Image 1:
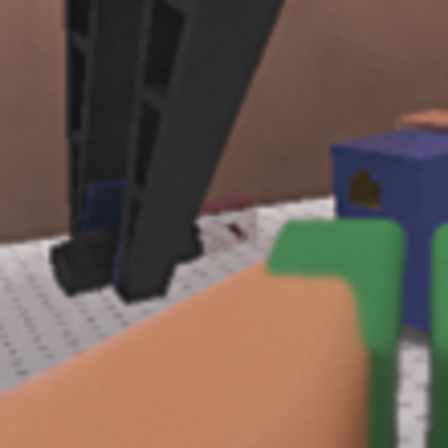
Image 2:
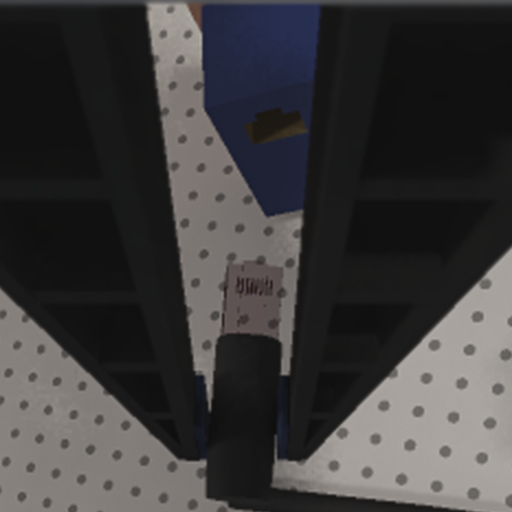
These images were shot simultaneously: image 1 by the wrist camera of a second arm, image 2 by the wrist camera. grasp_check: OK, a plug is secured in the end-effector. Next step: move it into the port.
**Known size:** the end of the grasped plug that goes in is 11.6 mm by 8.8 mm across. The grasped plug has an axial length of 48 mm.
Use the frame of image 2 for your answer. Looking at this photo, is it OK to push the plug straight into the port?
Not yet. Tilt the plug's rear end 7 degrees right and 7 degrees closer to the camera, pivoting on its tip. Roll it 19 degrees counterclockwise, as seen from its rear end. Move the plug 5.7 mm right and 2.1 mm closer to the camera. Then guide it straight in.
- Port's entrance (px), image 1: [364, 192]
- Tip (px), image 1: [247, 215]
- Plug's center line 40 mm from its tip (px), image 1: [91, 262]
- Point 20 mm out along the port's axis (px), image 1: [301, 208]
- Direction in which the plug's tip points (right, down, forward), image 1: [0.81, -0.26, 0.53]
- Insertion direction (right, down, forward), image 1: [0.72, -0.21, 0.66]
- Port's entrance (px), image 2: [275, 128]
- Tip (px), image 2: [255, 270]
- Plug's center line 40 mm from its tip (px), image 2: [240, 462]
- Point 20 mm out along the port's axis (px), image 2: [279, 212]
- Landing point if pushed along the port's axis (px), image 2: [249, 136]
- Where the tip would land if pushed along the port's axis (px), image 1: [348, 191]
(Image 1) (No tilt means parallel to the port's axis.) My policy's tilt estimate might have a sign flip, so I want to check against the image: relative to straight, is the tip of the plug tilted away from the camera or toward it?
The tip is tilted toward the camera.
